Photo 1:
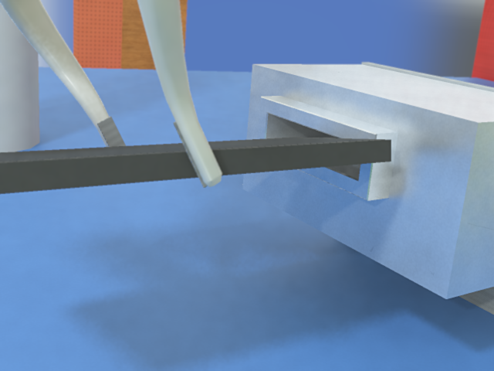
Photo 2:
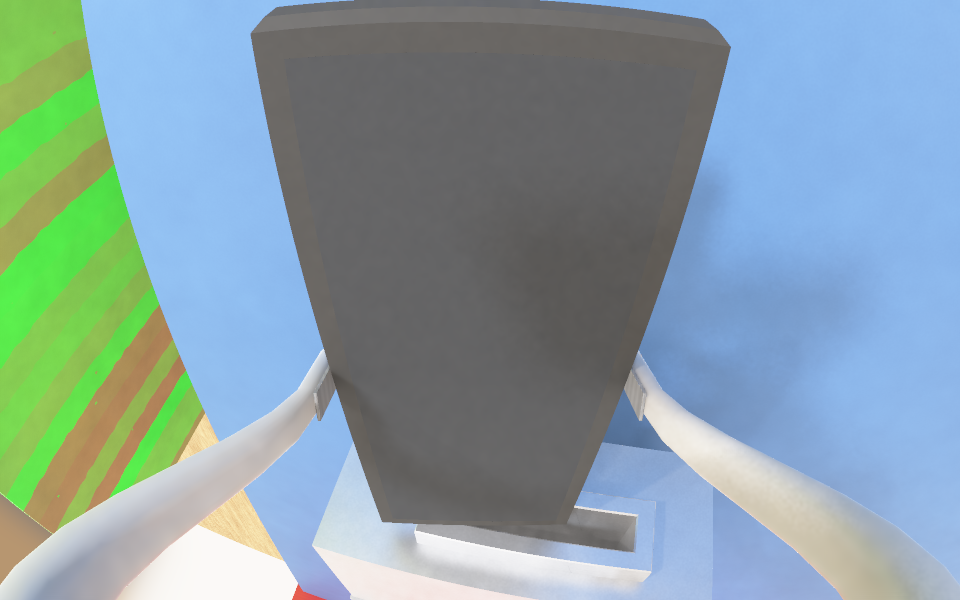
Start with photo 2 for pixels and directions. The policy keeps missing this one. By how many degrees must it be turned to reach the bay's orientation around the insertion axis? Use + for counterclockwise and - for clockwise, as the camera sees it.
-12°
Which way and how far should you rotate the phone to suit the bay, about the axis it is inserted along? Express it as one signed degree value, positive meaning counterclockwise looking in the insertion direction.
-12°
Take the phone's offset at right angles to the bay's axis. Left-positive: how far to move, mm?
-19.6 mm
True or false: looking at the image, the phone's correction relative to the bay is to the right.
True
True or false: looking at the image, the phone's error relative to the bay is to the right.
False
